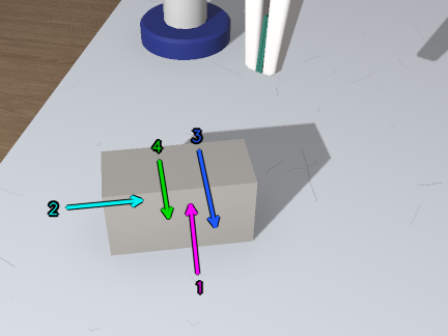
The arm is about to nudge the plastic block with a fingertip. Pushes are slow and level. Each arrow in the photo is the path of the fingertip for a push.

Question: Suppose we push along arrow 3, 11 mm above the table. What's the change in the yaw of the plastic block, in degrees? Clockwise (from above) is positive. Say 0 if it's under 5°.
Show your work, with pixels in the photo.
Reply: The push goes from [199, 151] to [215, 226].
In the photo, it goes mostly down.
The center of mass is at [177, 196]. Projected to the push's height, it's at [178, 213].
The push's line passes right of the center of mass.
Pushing down, right of the center of mass, turns it clockwise.
Answer: 42
